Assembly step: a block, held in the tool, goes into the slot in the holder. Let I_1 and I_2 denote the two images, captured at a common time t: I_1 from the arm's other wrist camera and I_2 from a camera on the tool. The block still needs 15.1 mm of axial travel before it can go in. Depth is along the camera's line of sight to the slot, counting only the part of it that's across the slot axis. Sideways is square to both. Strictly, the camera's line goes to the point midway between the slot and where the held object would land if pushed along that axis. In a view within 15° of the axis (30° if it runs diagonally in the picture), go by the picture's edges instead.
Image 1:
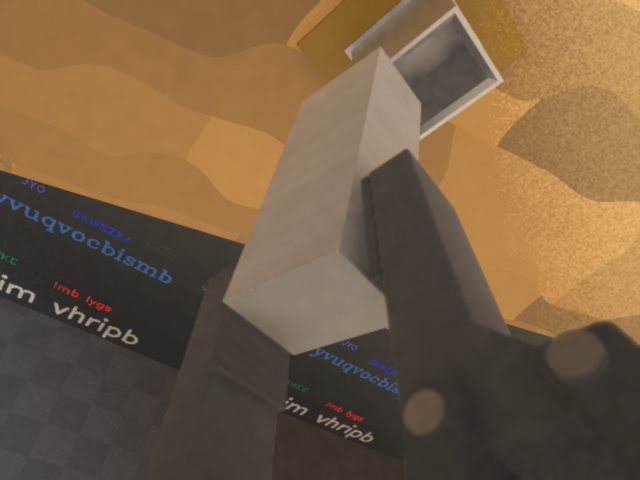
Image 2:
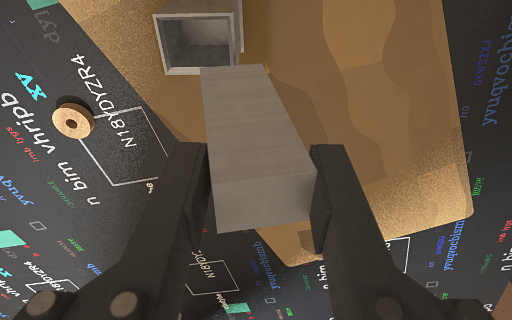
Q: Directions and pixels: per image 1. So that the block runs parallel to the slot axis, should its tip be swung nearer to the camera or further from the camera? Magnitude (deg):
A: 3.1° further

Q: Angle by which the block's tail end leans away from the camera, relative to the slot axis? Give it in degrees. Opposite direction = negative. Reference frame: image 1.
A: 3.1

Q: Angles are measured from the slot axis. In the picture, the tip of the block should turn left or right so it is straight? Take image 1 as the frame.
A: left

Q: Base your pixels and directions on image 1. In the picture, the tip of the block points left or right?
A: right

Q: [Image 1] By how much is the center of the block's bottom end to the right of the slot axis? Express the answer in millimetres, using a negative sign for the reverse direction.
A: -22.4

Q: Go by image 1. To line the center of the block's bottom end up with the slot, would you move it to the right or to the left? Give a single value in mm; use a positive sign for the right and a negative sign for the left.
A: 22.4
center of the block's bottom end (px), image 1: [360, 102]
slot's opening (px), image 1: [429, 84]
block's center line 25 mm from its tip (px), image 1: [350, 147]
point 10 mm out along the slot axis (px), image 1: [434, 95]
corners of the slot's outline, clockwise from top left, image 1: [369, 88], [452, 22], [489, 80], [409, 137]
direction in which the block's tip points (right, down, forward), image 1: [0.17, -0.71, 0.69]
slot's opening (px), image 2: [197, 45]
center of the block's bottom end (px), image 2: [232, 86]
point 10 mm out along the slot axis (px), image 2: [193, 52]
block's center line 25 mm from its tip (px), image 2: [239, 111]
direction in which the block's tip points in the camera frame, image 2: [-0.18, -0.63, 0.76]
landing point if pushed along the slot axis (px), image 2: [234, 74]
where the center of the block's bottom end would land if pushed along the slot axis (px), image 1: [358, 84]

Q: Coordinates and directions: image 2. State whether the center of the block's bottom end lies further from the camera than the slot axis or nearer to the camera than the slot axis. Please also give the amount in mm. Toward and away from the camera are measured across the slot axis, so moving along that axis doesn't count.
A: 7.3 mm further
